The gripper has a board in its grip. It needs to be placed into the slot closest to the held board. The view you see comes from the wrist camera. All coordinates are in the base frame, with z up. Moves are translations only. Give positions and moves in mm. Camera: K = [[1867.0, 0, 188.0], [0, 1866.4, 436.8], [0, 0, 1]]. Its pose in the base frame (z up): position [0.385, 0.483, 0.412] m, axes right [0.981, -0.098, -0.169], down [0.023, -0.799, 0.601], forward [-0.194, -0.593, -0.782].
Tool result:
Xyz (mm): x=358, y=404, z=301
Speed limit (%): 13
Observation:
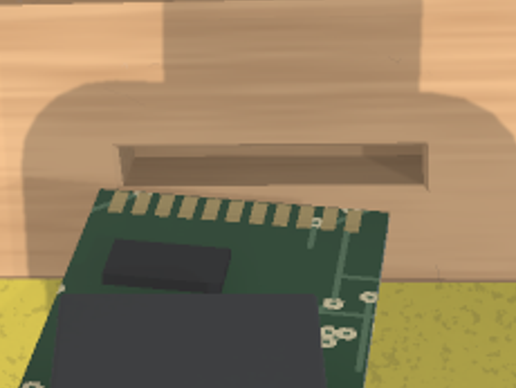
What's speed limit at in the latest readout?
13%
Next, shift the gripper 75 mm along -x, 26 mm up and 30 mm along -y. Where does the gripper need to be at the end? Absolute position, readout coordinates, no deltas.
x=283, y=374, z=327
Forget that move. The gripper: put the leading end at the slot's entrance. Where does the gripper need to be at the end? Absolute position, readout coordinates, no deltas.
x=359, y=403, z=293
